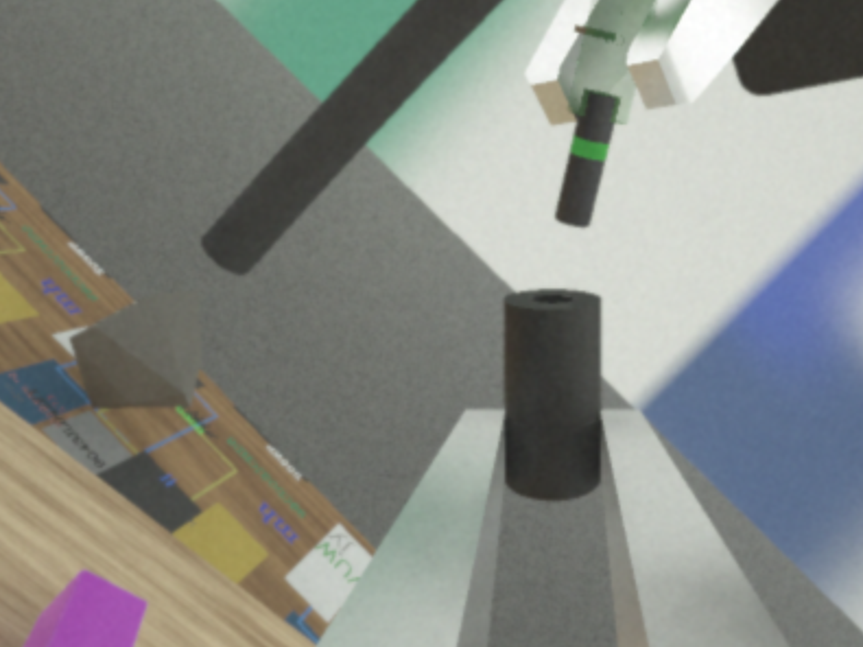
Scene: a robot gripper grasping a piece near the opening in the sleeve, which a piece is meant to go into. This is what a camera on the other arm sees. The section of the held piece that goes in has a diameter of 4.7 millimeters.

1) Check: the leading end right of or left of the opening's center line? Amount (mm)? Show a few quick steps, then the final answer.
Leading end at (571, 222), opening at (552, 298)
Gap along the axis ≈ 9.6 mm
Pushed straight in, it lands at (571, 297)
Its miss has a component of 18.9 px right
Scale that way ≈ 7.9 px/mm
Offset = 18.9 / 7.9 = 2.4 mm
So: Right, 2.4 mm

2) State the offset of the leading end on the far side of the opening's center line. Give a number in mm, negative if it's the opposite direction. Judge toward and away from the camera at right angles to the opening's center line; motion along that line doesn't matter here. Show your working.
Leading end at (571, 222), opening at (552, 298)
Gap along the axis ≈ 9.6 mm
Pushed straight in, it lands at (571, 297)
Its miss has a component of 1.5 px away from the camera
Scale that way ≈ 1.67 px/mm
Offset = 1.5 / 1.67 = 0.9 mm
So: 0.9

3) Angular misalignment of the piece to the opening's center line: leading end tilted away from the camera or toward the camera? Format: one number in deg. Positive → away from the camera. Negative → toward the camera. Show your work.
If it were straight, the piece would be seen about 83° from end-on
It's seen about 76° from end-on
Its back end leans 83 - 76 = 7° toward the camera, so its leading end points away from the camera
So: 7

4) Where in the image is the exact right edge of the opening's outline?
(573, 298)

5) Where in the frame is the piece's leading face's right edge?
(590, 226)

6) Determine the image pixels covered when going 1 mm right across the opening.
7.9

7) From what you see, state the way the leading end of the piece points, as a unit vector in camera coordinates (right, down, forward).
[-0.22, 0.95, 0.23]
